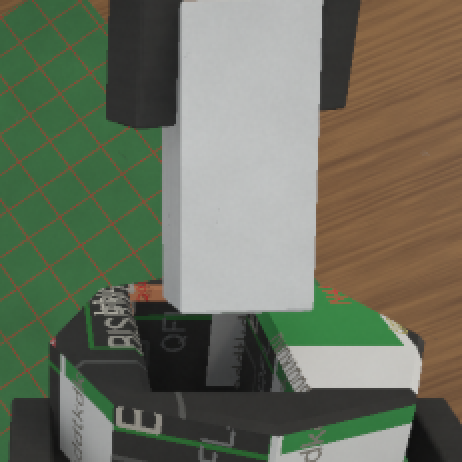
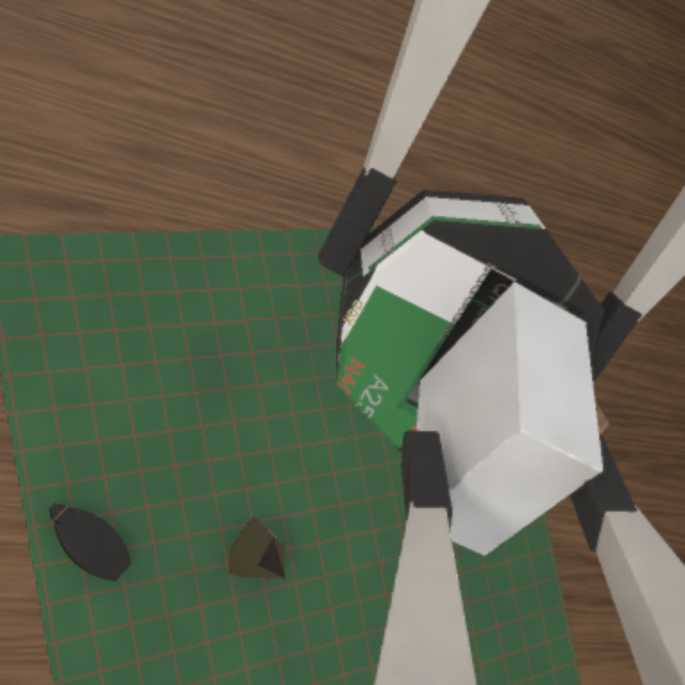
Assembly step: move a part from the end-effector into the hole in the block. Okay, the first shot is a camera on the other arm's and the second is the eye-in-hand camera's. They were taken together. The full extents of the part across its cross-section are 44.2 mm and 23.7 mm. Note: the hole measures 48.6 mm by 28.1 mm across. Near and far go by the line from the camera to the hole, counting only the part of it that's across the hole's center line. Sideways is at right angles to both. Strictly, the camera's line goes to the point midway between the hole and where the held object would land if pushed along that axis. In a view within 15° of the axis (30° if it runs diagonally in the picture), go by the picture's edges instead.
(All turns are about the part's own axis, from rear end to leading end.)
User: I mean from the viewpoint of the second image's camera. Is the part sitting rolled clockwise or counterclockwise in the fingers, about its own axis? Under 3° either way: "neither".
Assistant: Clockwise

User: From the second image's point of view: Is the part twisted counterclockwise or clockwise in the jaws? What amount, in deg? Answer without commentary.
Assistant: Clockwise, 29°
